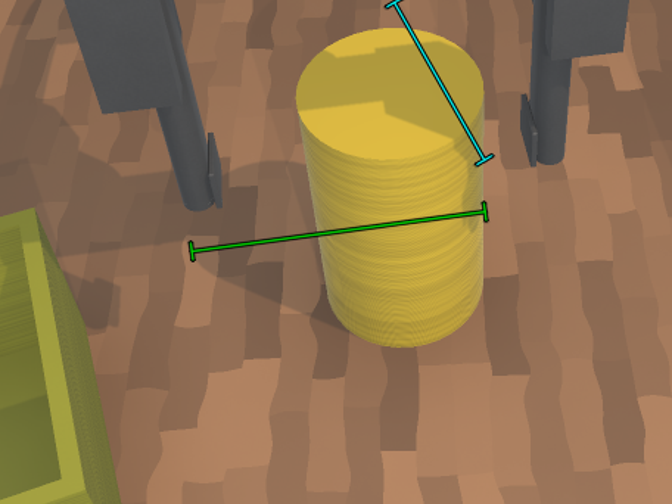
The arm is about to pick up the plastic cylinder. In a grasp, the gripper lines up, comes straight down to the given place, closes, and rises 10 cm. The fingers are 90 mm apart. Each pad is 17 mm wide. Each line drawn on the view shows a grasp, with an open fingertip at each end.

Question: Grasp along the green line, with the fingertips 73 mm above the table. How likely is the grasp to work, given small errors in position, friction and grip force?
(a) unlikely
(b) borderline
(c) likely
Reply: a
